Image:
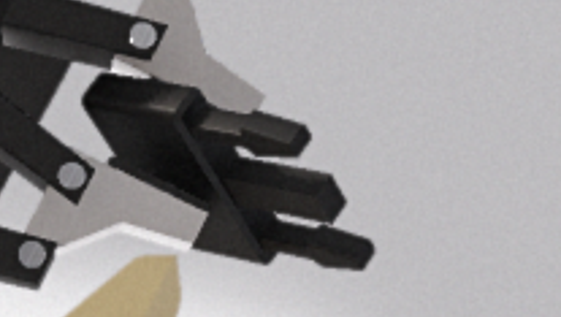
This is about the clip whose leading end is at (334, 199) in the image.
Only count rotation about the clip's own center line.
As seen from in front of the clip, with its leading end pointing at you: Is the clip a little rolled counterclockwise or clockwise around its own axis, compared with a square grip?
clockwise
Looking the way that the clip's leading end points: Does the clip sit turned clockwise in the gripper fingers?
no
